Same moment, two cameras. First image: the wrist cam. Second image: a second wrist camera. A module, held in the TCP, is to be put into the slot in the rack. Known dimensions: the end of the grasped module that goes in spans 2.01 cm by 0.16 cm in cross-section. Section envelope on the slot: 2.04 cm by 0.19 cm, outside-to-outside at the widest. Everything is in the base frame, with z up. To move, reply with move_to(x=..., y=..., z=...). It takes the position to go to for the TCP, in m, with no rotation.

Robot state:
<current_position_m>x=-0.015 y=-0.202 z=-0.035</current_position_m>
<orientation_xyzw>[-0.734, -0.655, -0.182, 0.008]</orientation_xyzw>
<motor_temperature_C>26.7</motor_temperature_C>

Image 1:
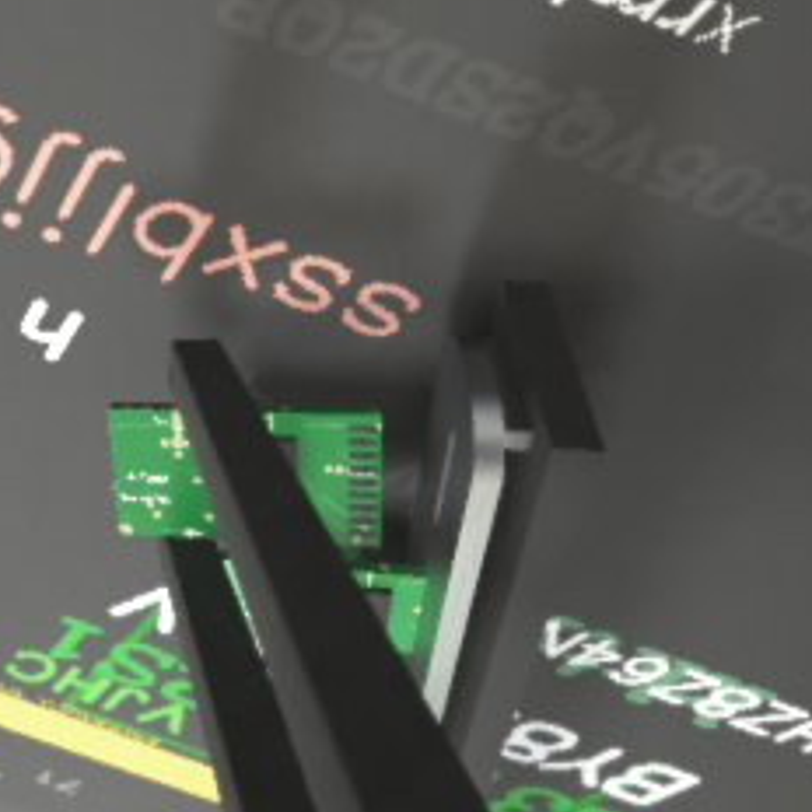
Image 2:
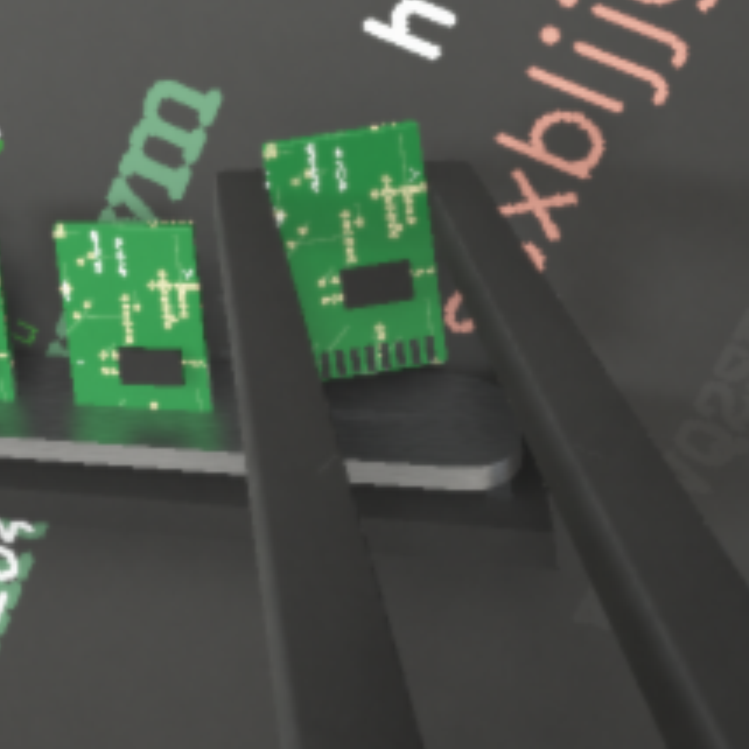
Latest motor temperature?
26.7 C
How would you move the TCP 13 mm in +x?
move_to(x=-0.002, y=-0.202, z=-0.035)
